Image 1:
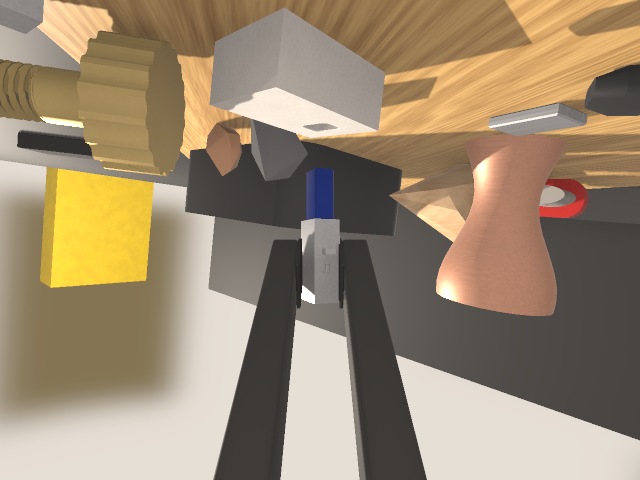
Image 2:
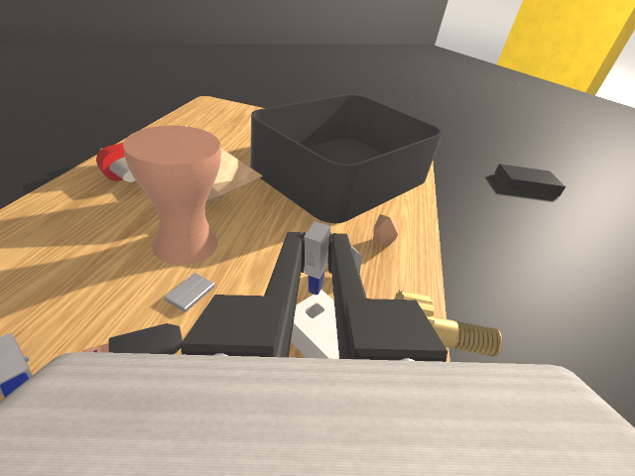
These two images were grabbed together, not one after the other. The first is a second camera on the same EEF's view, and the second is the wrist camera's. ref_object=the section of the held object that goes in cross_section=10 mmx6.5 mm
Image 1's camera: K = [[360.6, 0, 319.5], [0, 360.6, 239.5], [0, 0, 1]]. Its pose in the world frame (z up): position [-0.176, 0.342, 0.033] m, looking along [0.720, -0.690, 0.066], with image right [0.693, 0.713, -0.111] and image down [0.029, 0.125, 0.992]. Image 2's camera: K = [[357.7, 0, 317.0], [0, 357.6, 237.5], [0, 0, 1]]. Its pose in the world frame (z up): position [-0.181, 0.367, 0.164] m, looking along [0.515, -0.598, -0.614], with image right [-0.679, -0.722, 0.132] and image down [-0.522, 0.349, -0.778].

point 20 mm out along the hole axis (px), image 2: (319, 286)
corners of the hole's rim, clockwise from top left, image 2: (303, 310), (317, 302), (325, 309), (311, 318)
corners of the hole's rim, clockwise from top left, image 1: (301, 126), (325, 123), (341, 129), (317, 131)
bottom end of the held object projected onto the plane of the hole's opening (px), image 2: (313, 302)
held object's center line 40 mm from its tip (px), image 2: (317, 235)
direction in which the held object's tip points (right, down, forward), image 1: [0.00, -1.00, 0.02]
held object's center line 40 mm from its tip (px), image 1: (319, 291)
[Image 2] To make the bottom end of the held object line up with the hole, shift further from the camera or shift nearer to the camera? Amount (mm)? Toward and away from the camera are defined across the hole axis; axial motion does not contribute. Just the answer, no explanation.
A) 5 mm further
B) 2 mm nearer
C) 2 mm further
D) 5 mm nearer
D
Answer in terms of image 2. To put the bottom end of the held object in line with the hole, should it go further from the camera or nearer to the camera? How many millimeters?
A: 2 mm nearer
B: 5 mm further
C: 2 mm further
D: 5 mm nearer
D
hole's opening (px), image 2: (314, 310)
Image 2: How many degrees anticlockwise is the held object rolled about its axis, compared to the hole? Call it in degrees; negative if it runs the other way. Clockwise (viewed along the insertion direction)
+24
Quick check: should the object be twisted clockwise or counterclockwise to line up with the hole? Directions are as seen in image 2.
clockwise
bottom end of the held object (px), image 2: (316, 287)
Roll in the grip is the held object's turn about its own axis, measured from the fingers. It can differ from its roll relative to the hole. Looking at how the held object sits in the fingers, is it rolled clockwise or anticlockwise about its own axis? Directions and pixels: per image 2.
clockwise
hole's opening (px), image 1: (321, 127)
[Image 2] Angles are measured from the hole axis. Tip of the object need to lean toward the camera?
Yes
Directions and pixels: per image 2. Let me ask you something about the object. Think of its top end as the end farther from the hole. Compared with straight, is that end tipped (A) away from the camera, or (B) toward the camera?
B
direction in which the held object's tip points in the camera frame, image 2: [-0.02, 0.73, 0.69]
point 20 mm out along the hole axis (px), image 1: (314, 191)
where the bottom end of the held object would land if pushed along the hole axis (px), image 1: (323, 132)
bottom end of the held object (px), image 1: (319, 171)
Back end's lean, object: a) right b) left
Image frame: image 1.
a
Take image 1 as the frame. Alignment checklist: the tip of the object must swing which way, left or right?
right
